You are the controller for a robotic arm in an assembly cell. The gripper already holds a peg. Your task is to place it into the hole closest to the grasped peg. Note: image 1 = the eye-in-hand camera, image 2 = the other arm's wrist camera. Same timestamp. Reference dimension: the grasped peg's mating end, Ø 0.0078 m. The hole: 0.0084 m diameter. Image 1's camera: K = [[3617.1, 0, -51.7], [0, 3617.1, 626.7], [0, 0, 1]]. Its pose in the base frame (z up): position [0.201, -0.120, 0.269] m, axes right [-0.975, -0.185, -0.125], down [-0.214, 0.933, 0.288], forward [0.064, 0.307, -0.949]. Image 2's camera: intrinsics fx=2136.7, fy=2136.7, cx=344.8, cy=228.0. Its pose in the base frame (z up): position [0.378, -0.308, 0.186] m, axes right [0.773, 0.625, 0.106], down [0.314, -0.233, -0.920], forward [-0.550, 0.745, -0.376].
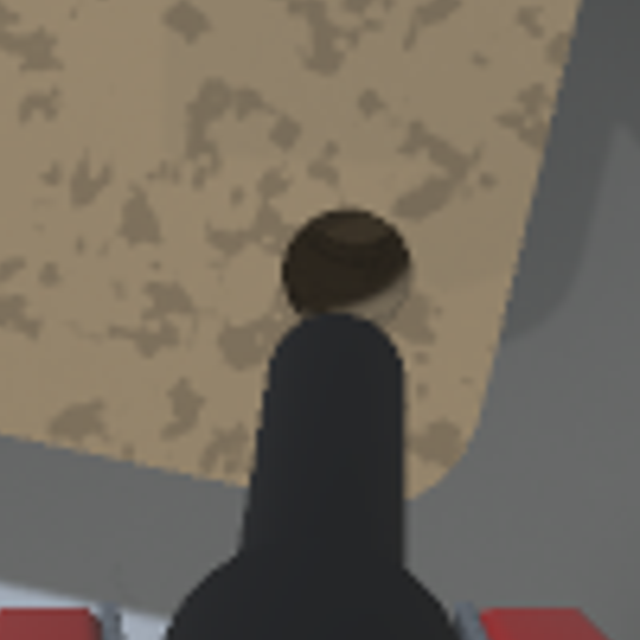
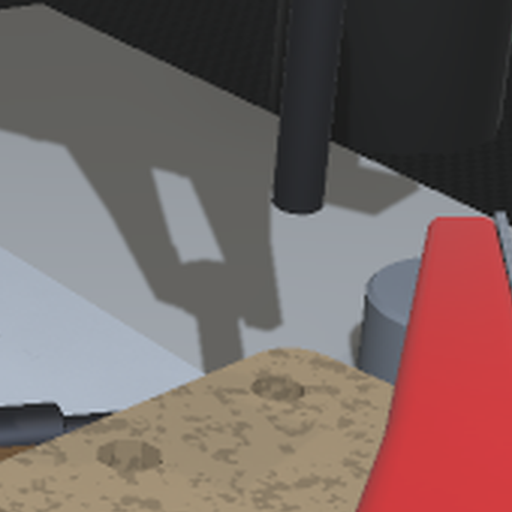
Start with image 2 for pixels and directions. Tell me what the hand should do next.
It's lined up and straight, so guide it straight in.
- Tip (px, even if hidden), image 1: [335, 378]
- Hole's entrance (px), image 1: [347, 272]
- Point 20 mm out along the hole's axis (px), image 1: [340, 338]
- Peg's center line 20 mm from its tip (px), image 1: [328, 465]
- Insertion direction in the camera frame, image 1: [0.13, -0.29, 0.95]
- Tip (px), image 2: [297, 206]
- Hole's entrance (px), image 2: [278, 389]
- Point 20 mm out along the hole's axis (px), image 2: [290, 271]
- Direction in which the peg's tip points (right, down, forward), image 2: [-0.10, 0.92, 0.37]
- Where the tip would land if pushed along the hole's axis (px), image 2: [277, 389]
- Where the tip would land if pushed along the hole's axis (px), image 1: [347, 272]
